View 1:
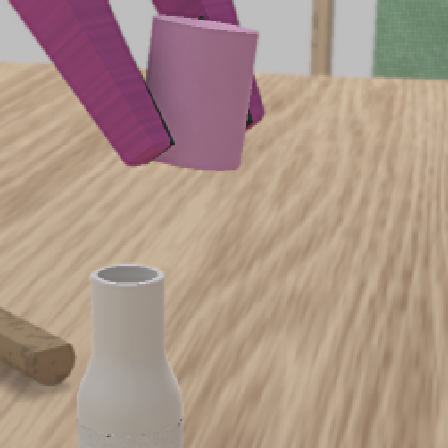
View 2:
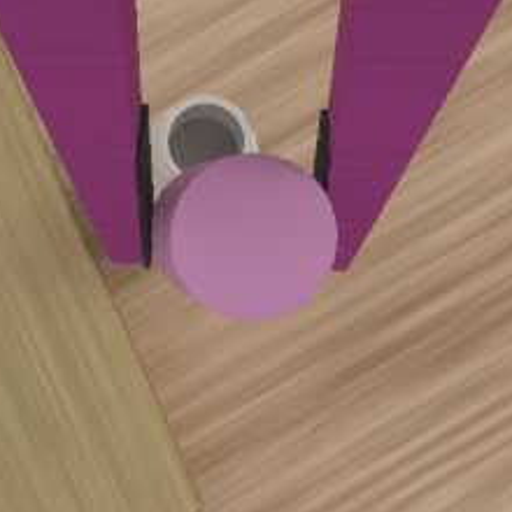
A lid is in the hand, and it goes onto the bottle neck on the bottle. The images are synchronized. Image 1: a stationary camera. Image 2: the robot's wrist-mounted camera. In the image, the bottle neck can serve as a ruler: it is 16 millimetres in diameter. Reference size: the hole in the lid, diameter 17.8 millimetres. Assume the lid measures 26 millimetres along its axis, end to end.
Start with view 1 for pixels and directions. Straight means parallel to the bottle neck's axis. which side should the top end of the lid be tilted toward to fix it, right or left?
left
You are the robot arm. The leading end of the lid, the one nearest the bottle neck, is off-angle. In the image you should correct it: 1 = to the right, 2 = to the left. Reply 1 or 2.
1
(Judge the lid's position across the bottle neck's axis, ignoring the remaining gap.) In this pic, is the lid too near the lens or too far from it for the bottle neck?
Too near
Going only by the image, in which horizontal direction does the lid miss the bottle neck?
Rightward
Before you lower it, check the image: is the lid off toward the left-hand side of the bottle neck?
No
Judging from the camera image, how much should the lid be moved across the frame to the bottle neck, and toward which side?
12.8 mm toward the left
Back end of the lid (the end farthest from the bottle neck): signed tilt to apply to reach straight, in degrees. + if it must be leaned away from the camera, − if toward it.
-2°
